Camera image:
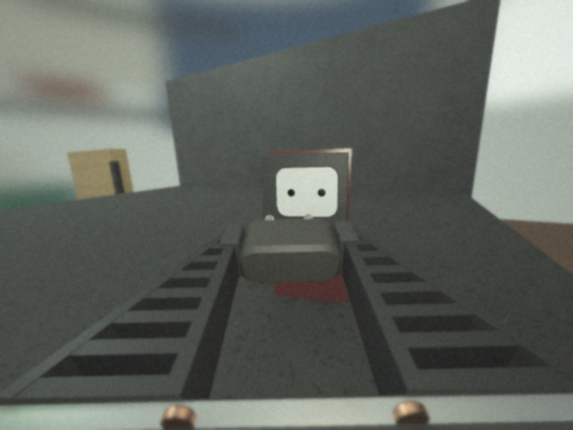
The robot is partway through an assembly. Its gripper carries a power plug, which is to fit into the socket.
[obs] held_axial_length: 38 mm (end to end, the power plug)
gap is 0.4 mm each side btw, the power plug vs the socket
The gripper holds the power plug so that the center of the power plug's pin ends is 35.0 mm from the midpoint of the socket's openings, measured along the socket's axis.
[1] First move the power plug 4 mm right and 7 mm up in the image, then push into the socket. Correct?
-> No. Tilt the power plug's tail end 12 degrees left and 13 degrees up in the image, pivoting on its tip. Then make that move, and slide it straight in.
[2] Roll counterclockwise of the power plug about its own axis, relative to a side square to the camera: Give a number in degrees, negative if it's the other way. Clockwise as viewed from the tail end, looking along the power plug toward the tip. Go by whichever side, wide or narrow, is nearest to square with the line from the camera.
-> 0
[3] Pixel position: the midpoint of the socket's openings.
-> (306, 192)
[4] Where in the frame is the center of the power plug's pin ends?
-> (288, 218)
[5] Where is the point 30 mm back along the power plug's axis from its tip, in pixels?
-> (289, 254)
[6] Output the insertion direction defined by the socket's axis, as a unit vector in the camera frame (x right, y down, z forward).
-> [0.22, -0.23, 0.95]
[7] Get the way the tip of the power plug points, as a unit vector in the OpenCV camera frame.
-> [0.00, -0.45, 0.89]
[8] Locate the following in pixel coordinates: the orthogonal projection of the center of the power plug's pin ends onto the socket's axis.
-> (296, 203)
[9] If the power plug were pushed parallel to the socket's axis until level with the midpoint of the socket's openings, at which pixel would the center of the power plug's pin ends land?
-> (300, 204)
